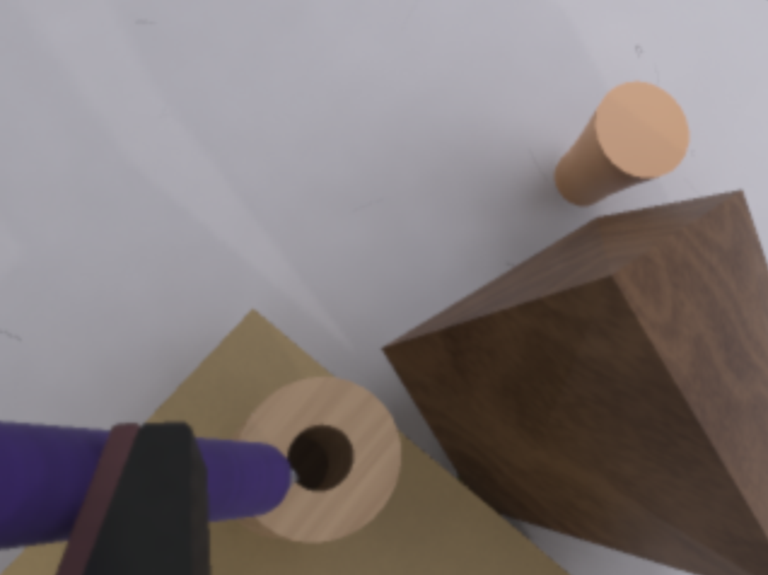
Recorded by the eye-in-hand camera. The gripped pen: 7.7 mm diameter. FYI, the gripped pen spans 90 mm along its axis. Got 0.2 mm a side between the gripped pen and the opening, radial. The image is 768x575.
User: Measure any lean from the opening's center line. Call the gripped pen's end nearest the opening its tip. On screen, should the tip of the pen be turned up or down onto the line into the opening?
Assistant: down

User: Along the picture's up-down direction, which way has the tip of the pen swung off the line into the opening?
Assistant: Upward

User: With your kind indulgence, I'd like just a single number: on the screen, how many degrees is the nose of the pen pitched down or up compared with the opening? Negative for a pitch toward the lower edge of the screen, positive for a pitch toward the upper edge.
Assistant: +3°

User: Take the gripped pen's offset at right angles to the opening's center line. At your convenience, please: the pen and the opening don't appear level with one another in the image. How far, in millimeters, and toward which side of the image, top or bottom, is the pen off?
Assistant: Toward the bottom, 2.5 mm

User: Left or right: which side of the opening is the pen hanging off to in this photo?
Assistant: left

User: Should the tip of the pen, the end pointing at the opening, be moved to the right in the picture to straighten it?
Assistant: No

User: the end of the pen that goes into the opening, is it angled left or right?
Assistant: right

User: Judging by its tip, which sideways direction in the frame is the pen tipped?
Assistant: Right
